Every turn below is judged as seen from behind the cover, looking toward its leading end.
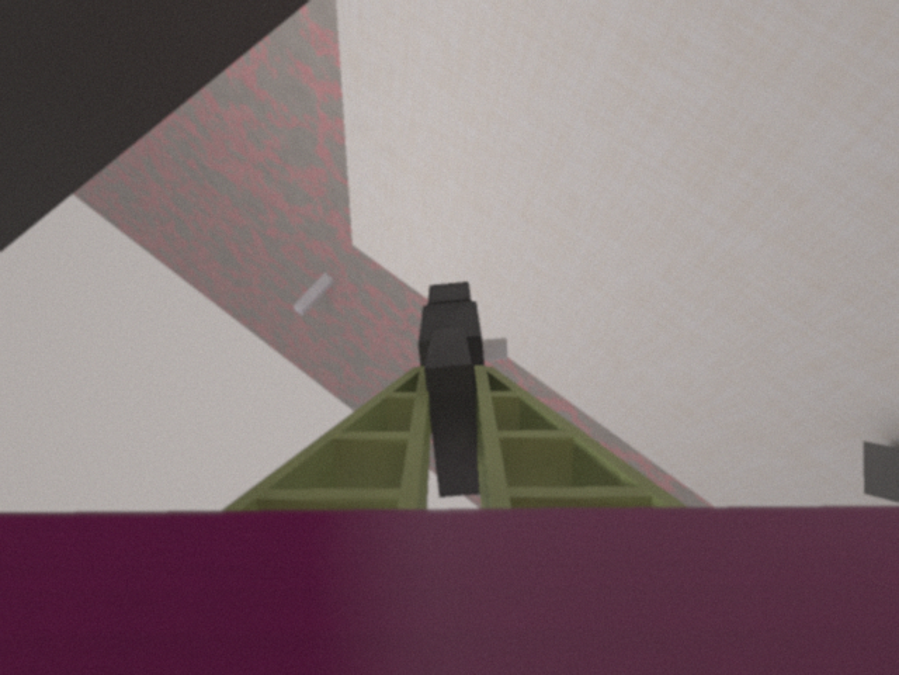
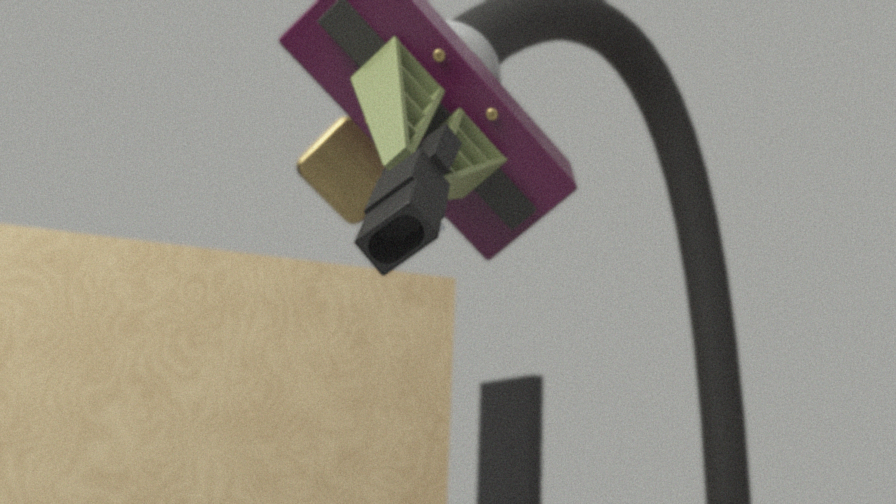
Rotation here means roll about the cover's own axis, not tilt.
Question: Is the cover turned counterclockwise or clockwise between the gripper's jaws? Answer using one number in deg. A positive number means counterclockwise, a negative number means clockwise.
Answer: +5
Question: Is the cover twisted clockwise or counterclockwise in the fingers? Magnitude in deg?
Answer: counterclockwise, 5°
